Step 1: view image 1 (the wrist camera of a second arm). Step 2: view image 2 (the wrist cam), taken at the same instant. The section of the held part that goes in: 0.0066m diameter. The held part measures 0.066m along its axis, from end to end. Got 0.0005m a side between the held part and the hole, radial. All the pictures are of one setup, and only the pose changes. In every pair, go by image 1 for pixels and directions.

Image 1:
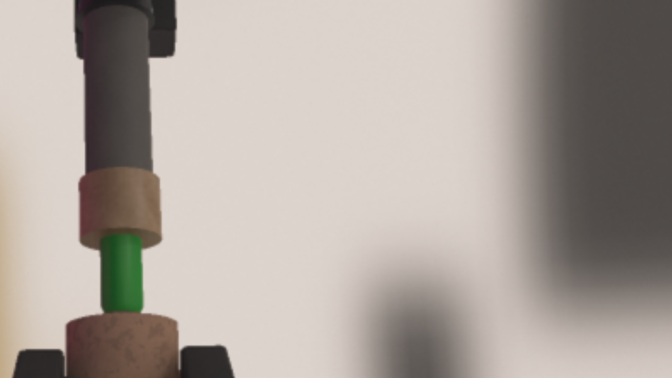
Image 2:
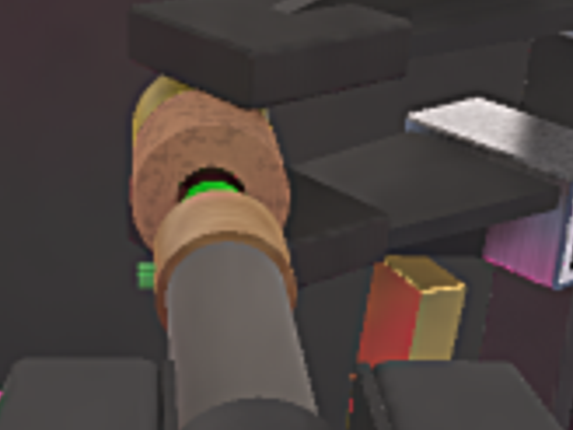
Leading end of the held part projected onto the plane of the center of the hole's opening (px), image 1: (122, 325)
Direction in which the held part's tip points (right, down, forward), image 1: [0.02, 0.95, -0.32]

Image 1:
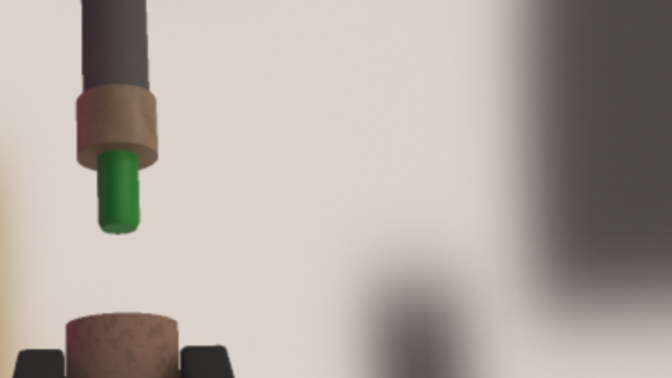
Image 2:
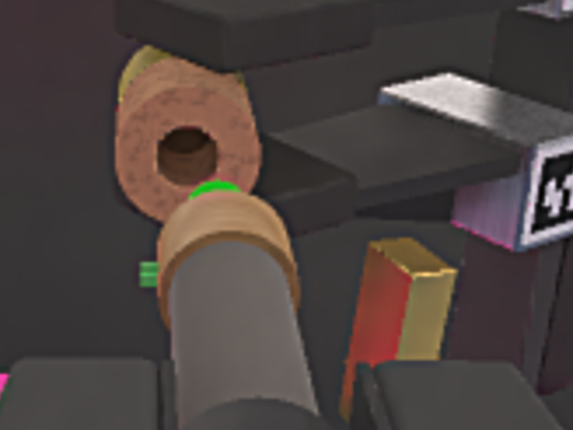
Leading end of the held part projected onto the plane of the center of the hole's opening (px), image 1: (121, 321)
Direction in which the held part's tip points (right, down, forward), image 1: [0.02, 0.95, -0.33]

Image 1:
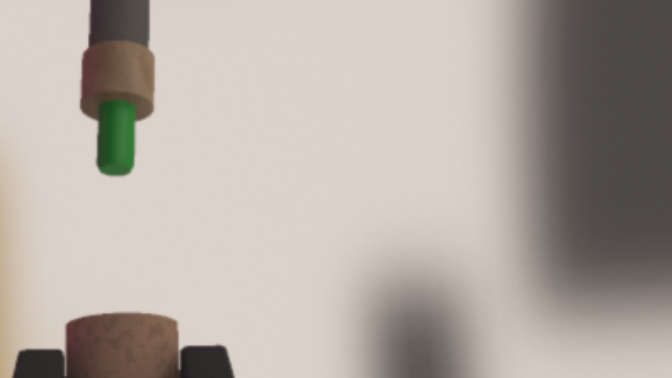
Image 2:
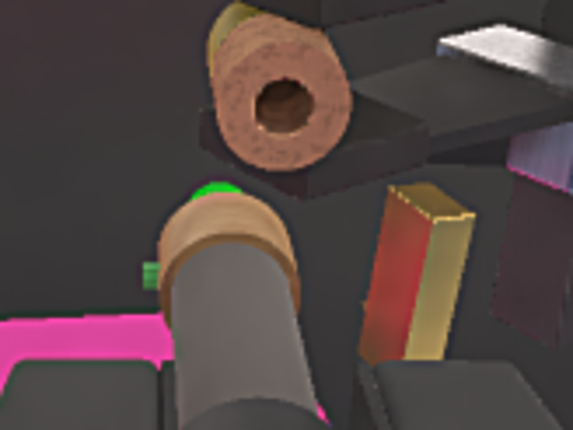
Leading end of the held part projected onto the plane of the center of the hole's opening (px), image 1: (119, 339)
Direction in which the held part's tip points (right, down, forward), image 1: [-0.03, 0.94, -0.34]

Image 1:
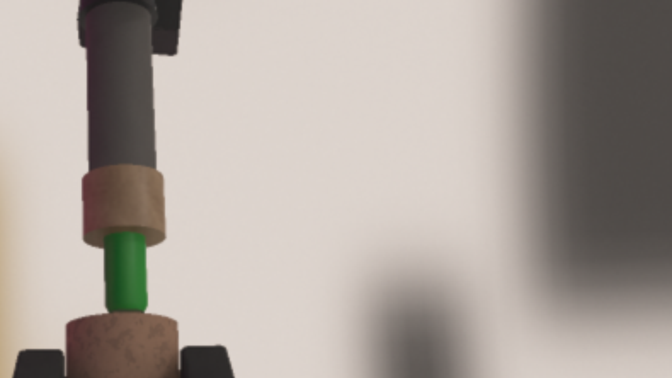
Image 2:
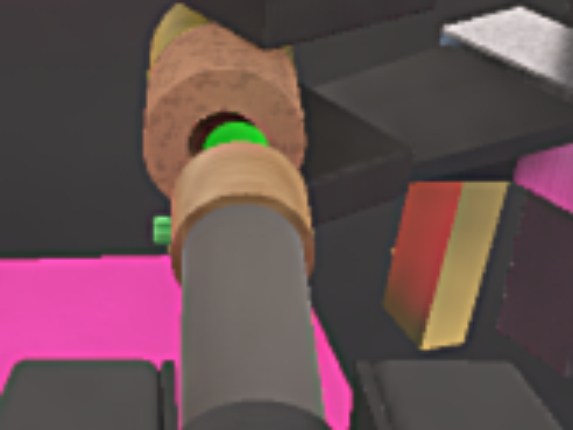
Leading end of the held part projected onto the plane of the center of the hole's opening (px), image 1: (126, 323)
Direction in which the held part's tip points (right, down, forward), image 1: [0.02, 0.95, -0.32]

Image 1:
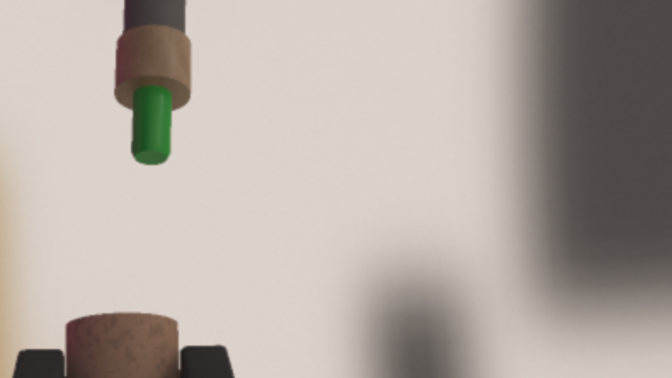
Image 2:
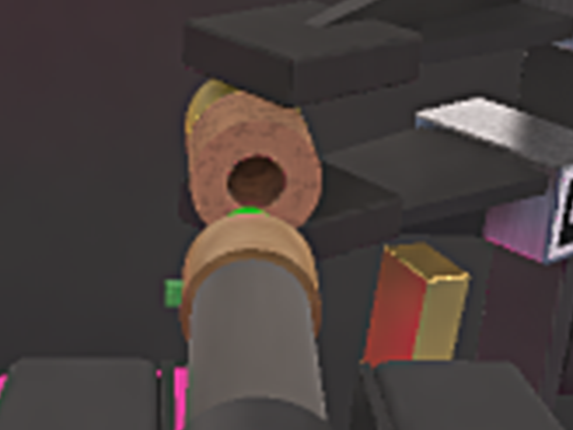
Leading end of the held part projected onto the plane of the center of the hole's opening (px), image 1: (156, 329)
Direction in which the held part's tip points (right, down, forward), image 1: [-0.04, 0.92, -0.38]

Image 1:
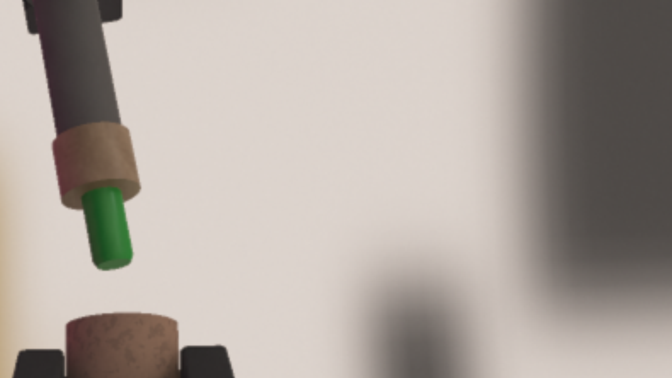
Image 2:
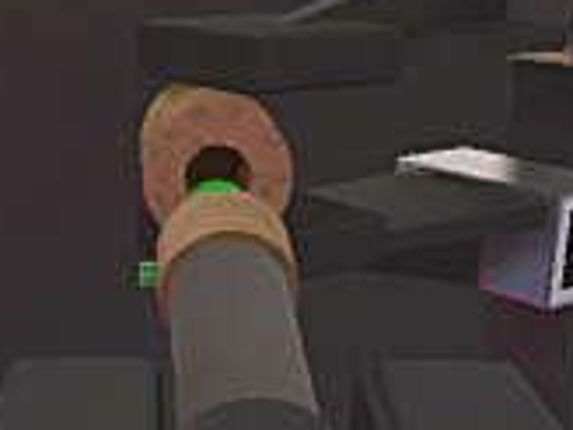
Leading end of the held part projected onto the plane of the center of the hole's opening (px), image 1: (115, 326)
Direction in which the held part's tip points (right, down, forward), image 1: [0.17, 0.93, -0.33]
